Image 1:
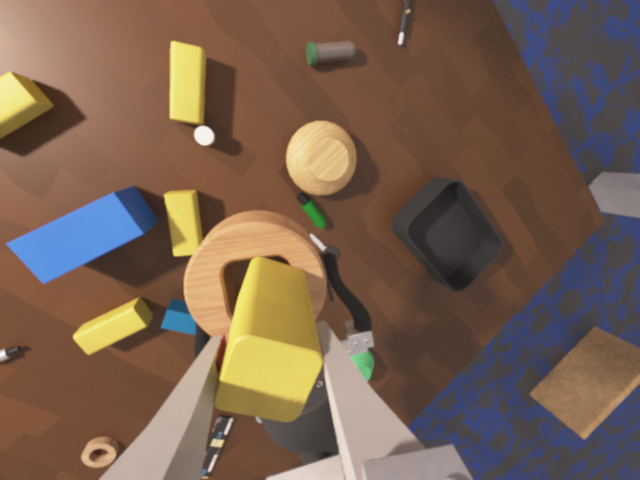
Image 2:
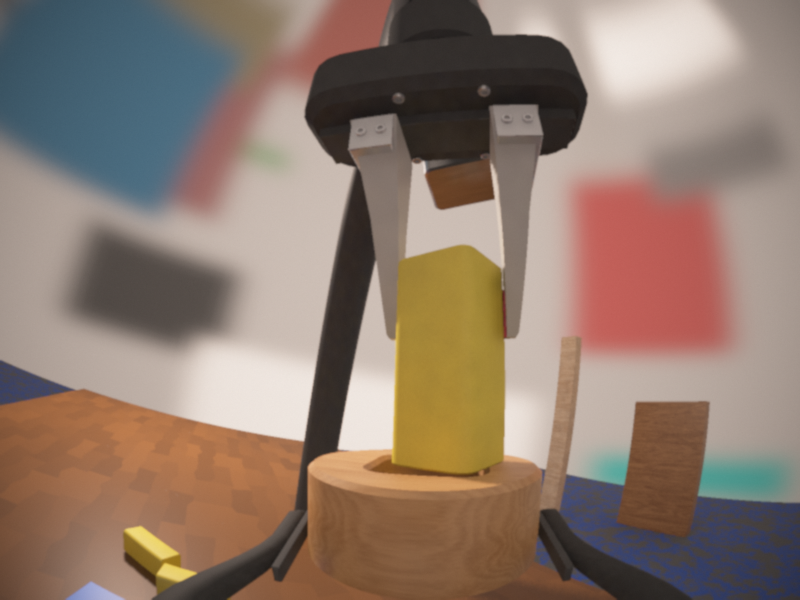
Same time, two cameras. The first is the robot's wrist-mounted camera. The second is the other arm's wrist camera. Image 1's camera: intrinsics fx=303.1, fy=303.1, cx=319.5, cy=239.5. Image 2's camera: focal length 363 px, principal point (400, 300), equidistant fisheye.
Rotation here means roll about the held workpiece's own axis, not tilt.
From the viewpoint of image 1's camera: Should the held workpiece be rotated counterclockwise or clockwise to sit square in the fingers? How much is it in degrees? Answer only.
counterclockwise, 26°
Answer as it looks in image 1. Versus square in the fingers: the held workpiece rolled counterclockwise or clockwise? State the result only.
clockwise
